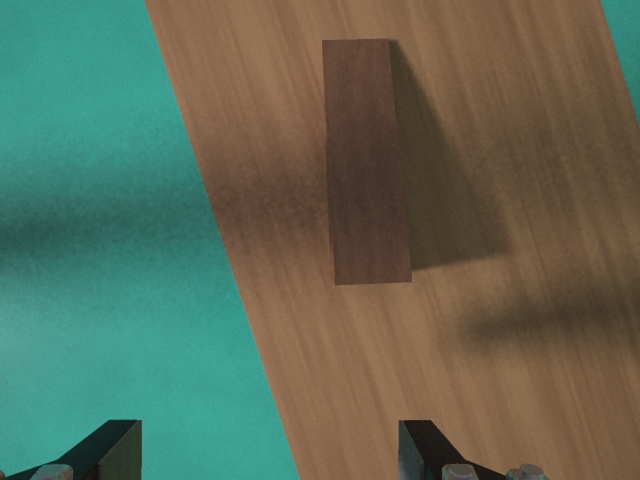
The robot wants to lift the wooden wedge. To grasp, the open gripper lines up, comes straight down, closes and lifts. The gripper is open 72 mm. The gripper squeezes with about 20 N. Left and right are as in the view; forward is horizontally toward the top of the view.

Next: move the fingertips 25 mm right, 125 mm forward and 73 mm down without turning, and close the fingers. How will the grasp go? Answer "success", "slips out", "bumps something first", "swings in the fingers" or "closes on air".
success
